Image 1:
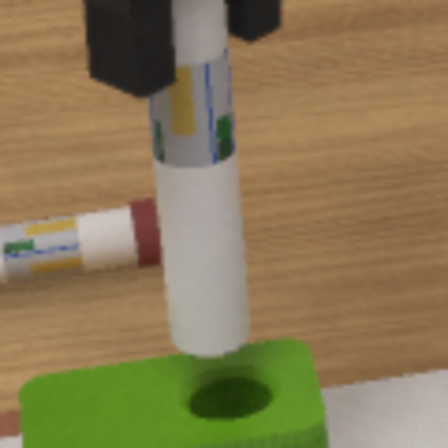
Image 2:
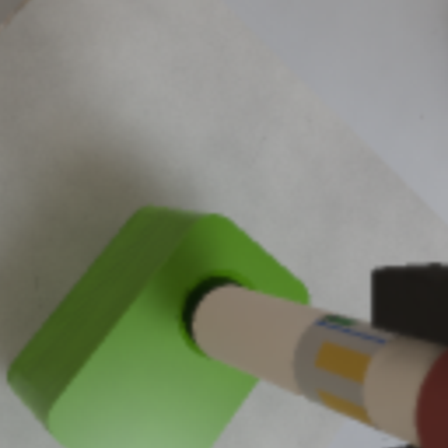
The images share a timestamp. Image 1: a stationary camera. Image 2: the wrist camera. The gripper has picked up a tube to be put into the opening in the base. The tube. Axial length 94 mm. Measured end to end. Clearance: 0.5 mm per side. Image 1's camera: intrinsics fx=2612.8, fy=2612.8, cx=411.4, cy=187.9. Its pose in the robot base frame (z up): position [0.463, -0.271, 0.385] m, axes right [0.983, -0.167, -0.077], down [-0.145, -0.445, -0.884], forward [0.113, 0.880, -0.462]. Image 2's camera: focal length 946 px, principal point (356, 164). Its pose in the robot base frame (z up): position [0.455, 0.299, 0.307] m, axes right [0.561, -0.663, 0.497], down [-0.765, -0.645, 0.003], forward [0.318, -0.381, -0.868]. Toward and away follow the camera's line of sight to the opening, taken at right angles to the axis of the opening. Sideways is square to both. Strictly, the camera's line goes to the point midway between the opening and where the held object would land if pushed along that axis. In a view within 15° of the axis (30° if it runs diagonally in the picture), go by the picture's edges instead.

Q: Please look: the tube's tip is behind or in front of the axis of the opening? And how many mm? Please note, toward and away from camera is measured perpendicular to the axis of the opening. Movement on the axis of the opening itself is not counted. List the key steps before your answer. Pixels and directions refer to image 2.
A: Image 2: leading end at (225, 322), opening at (220, 313)
Image 1: leading end at (211, 337), opening at (229, 392)
Let g be the gap along the axis, d the offset away from image 2's camera, and s the offset downward in image 2
s ≈ 1.4 mm
In image 2 it looks 1.8 mm out along the axis: 0.4 g + 0.92 d - 0.01 s = 1.8
In image 1 it looks 12.1 mm out along the axis: 0.85 g - 0.5 d - 0.17 s = 12.1
Solving: g = 12.5 mm, d = -3.5 mm
Final answer: 3.5 mm in front
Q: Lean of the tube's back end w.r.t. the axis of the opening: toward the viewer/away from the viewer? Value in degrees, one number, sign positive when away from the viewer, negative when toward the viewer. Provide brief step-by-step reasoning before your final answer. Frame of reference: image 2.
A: If it were straight, the tube would be seen about 24° from end-on
It's seen about 27° from end-on
Its back end leans 27 - 24 = 3° away from the viewer, so its leading end points toward the viewer
Final answer: 3
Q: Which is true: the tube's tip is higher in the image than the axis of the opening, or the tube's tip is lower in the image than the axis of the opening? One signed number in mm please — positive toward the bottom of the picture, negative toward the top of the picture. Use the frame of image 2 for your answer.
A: 1.4
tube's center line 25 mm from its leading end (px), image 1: (202, 237)
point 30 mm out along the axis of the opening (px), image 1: (213, 271)
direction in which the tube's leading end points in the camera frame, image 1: [0.03, 0.86, 0.51]
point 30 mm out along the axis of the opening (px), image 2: (271, 333)
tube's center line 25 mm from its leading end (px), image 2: (277, 340)
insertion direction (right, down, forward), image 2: [-0.50, 0.00, 0.87]
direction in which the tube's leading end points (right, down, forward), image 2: [-0.55, -0.01, 0.83]
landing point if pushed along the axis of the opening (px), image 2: (206, 314)
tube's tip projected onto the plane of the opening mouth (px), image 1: (217, 387)
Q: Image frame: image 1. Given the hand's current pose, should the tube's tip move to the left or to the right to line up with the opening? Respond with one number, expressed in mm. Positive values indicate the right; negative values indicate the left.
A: 2.3
